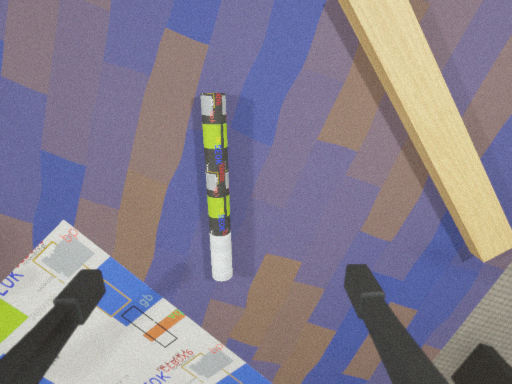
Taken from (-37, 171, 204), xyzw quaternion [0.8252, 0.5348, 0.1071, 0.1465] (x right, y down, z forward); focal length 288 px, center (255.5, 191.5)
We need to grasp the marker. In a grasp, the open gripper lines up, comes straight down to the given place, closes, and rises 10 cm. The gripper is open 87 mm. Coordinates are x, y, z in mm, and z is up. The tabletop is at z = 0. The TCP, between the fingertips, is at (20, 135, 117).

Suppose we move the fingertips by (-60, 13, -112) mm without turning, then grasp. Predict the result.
It's held firmly, and lifts cleanly.

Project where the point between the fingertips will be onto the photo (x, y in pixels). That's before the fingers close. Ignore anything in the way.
(216, 91)

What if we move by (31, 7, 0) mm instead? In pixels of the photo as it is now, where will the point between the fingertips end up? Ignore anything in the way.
(276, 330)

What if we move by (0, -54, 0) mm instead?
(99, 325)

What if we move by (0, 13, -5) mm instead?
(258, 257)

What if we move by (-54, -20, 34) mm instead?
(4, 218)

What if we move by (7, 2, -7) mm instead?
(238, 278)

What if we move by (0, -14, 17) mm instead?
(179, 329)

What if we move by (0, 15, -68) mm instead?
(257, 194)

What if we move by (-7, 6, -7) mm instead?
(233, 245)
